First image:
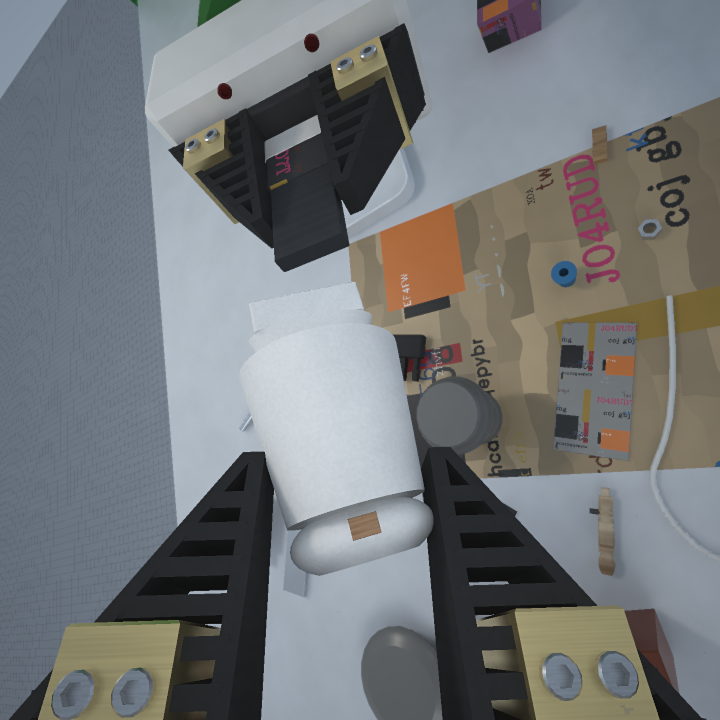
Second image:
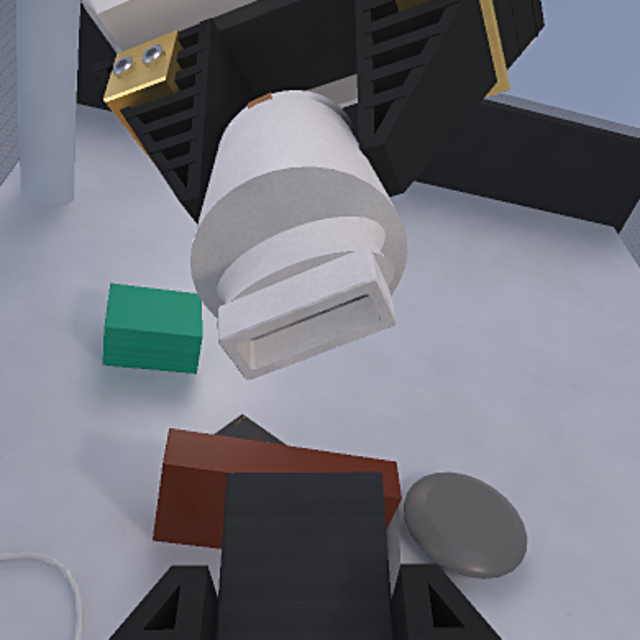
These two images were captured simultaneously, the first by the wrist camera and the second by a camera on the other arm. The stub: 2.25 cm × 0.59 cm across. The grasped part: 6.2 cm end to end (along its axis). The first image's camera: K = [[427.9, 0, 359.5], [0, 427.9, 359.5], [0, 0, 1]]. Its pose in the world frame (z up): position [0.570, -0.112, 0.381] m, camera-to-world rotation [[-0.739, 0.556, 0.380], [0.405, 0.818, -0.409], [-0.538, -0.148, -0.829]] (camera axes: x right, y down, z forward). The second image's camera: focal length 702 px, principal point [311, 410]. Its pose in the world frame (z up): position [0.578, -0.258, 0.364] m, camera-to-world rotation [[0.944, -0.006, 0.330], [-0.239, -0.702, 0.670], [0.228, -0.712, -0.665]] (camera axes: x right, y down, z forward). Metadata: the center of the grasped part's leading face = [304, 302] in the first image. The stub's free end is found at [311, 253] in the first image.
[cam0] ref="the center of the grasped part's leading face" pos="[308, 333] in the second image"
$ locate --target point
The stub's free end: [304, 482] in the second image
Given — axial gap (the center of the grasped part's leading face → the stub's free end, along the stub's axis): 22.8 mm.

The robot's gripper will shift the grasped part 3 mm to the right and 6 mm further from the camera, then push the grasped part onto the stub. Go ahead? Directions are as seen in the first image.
No. Swing the grasped part's back end 7.1° to the left and 4.9° nearer to the camera, pivoting on its leading end. Twist it 23.0° anticlockwise, as seen from its back end. Then make that move, and push it straight on.

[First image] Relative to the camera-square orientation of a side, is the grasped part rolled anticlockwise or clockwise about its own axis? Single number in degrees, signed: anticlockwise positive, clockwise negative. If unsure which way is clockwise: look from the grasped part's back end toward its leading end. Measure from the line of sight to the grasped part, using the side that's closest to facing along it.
-2.9
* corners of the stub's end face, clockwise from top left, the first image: [273, 261], [342, 232], [350, 245], [284, 272]
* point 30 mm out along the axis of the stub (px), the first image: [321, 337]
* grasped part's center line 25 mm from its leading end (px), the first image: [326, 390]
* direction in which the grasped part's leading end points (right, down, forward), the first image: [-0.26, -0.88, 0.40]
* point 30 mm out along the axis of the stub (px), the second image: [304, 329]
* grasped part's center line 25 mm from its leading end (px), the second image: [296, 242]
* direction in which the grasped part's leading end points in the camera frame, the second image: [0.08, 0.74, -0.67]
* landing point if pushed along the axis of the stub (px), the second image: [308, 457]
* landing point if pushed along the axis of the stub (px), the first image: [298, 238]

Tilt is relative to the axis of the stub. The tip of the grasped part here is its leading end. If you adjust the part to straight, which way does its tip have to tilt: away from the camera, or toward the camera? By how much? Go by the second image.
Away from the camera, 7.4 degrees

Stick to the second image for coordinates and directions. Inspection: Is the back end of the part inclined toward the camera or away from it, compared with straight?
The back end is inclined 7.4° away from the camera.
